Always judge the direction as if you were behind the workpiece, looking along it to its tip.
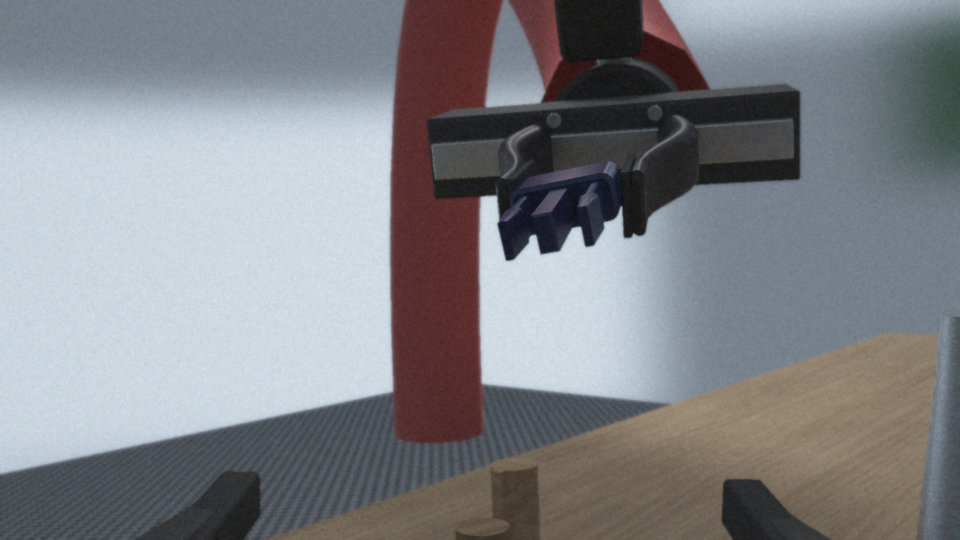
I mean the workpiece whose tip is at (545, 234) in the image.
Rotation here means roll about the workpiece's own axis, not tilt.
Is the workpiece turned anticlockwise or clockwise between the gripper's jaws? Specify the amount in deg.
8° clockwise
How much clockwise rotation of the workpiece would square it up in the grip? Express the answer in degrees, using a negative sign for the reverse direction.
-8
